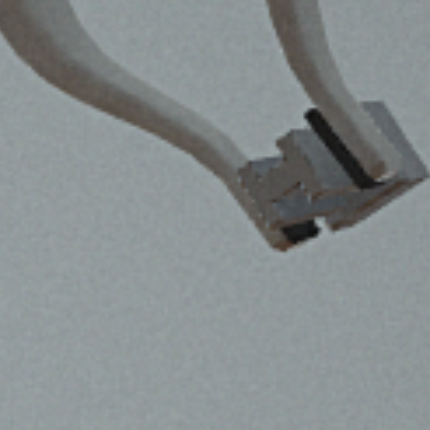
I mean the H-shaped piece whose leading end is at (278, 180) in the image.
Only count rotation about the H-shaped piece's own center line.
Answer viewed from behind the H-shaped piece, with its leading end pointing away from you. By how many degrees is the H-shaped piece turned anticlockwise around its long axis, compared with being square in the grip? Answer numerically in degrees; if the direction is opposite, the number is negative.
+4
